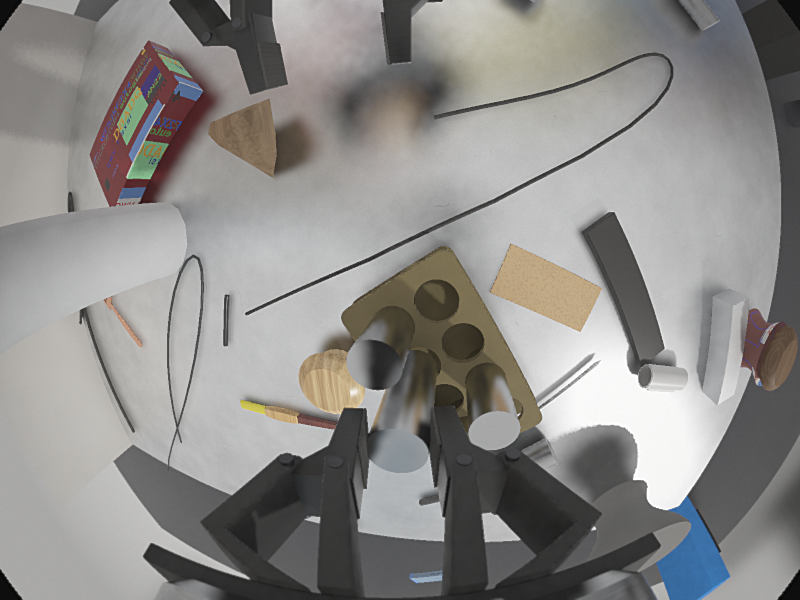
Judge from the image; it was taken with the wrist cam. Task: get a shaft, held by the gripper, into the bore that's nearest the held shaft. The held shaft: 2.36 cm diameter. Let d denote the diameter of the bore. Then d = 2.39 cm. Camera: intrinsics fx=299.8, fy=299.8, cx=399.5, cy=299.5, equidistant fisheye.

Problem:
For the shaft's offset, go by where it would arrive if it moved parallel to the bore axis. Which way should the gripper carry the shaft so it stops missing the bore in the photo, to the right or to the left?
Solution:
It should carry it to the right.
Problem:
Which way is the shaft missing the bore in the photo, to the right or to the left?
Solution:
It's missing it to the left.
